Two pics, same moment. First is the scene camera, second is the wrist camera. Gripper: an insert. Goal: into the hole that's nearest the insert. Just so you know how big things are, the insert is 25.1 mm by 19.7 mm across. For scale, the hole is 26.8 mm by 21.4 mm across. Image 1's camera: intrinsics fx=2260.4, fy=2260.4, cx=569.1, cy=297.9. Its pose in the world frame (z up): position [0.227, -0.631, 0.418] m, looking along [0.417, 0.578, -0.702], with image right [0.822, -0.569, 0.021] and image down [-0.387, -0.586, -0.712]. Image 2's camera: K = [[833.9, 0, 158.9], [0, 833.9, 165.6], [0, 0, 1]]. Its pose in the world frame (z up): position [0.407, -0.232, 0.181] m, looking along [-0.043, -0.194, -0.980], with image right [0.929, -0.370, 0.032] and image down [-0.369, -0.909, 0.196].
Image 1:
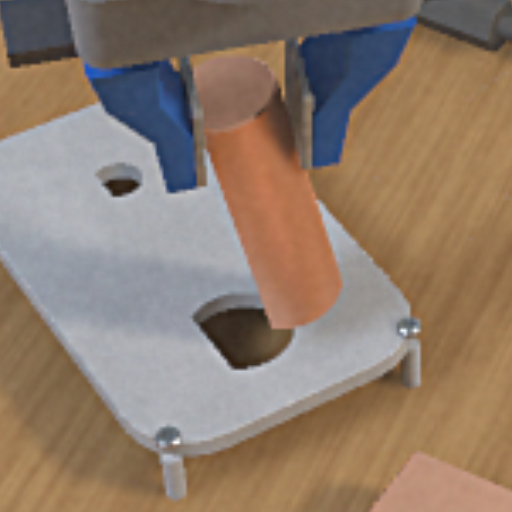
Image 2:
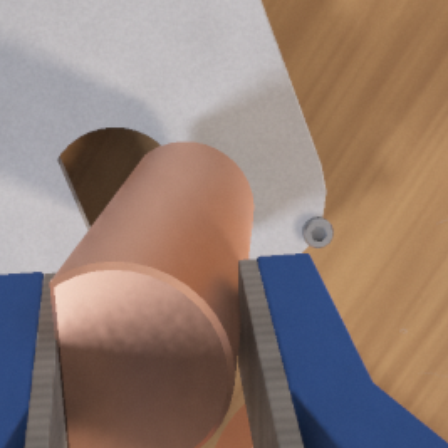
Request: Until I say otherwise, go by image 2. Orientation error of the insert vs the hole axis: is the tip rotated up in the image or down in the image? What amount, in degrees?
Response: 2° up

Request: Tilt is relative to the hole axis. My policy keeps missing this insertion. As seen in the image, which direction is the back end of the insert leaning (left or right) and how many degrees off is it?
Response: Left, 10 degrees

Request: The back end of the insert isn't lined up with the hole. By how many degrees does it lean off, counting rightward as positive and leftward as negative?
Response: -10°

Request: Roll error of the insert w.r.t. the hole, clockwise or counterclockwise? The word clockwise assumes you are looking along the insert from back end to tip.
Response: Clockwise
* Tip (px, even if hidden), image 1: (292, 291)
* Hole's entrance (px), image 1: (240, 330)
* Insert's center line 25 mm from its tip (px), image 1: (268, 222)
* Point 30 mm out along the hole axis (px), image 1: (230, 241)
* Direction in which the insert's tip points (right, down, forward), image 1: [0.14, 0.66, 0.74]
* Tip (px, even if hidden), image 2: (186, 206)
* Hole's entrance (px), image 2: (115, 193)
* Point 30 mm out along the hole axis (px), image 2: (111, 235)
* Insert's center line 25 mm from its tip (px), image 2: (169, 248)
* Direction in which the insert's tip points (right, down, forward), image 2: [0.14, -0.22, 0.96]
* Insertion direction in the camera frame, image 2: [-0.03, -0.20, 0.98]
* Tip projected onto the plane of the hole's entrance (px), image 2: (183, 193)
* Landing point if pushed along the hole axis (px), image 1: (295, 322)

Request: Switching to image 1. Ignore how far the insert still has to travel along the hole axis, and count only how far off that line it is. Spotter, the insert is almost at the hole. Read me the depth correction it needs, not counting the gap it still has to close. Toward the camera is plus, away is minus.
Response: +1 mm

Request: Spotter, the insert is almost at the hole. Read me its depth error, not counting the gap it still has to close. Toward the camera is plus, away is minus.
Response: -1 mm
